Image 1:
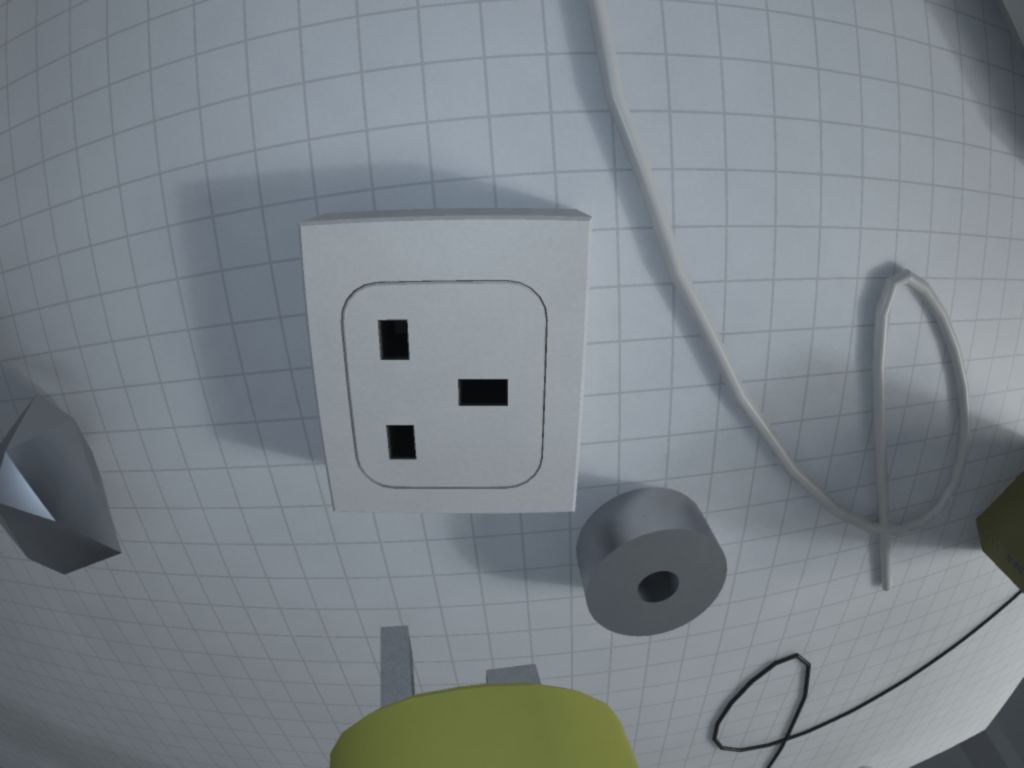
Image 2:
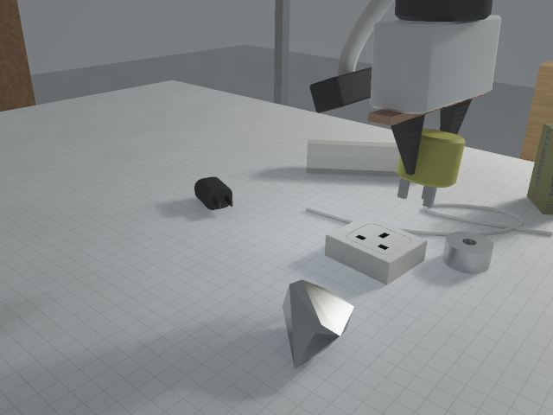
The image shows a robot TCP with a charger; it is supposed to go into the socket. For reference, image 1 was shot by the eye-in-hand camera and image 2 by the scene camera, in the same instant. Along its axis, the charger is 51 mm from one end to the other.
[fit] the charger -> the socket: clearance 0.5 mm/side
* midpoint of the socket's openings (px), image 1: [445, 392]
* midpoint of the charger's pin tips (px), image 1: [464, 677]
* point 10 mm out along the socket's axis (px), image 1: [441, 414]
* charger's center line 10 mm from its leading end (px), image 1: [471, 727]
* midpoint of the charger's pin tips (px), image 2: [421, 200]
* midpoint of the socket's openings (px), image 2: [378, 238]
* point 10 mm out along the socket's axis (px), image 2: [379, 227]
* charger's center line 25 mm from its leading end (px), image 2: [427, 168]
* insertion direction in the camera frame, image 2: [-0.02, 0.91, 0.42]
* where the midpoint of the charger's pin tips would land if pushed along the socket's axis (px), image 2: [413, 250]
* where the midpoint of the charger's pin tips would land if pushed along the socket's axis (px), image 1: [469, 521]
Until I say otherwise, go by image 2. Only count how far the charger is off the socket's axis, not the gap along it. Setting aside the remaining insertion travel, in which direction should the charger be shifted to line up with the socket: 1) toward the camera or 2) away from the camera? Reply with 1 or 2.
2
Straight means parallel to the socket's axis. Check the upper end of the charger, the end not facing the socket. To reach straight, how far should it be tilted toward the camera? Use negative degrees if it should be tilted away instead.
7°
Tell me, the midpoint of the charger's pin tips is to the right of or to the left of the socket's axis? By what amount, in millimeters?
right, 29 mm
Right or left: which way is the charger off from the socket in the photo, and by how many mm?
Right, 29 mm
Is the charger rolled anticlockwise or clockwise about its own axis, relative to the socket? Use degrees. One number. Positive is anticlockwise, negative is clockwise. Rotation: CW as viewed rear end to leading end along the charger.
0
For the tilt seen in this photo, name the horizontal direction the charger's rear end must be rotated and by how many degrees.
Left, 4°
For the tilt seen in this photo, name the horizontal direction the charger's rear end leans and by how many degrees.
Right, 4°
